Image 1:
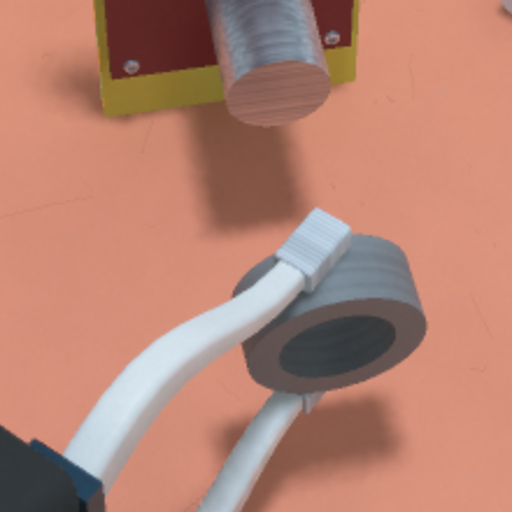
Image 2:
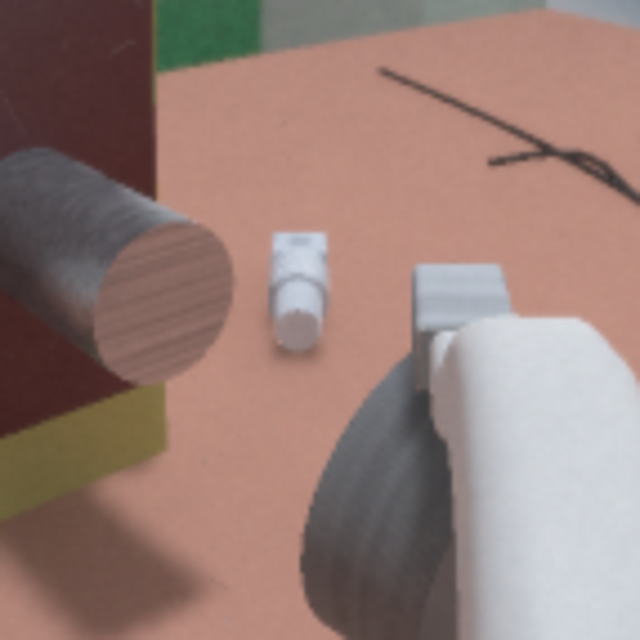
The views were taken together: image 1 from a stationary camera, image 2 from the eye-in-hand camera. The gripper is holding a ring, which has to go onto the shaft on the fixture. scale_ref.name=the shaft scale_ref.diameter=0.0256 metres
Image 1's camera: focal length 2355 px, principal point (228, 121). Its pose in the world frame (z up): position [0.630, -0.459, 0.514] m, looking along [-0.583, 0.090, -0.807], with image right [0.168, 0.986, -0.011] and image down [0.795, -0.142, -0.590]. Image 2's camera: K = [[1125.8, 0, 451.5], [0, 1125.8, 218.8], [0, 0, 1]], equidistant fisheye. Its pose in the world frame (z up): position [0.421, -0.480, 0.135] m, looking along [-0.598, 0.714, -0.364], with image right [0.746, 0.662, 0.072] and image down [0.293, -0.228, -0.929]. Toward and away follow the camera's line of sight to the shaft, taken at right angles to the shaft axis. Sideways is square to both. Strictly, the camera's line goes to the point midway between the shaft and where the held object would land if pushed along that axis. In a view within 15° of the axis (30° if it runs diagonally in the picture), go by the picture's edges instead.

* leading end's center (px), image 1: (319, 283)
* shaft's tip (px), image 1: (278, 94)
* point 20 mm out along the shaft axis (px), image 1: (294, 161)
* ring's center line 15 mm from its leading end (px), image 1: (335, 339)
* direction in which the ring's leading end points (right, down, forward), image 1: [-0.22, -0.81, 0.54]
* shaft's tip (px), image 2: (166, 304)
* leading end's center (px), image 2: (422, 481)
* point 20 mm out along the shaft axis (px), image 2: (251, 355)
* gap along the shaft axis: 52 mm
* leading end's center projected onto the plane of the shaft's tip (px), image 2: (166, 327)
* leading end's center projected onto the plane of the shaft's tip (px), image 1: (278, 103)

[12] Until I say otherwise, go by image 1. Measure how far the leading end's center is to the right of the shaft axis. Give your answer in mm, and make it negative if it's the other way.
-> -1

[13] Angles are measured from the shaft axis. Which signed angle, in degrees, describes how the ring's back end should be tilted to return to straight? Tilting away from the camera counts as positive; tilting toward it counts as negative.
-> -3°

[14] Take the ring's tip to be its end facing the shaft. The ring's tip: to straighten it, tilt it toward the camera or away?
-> Away, by 3°.

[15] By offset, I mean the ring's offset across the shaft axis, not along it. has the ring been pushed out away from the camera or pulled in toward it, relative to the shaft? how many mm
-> pushed out away from the camera, 4 mm

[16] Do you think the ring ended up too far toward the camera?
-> No

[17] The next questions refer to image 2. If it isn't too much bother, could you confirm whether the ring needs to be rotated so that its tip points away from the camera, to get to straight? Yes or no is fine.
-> Yes

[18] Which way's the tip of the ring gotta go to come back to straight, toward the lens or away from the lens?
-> Away
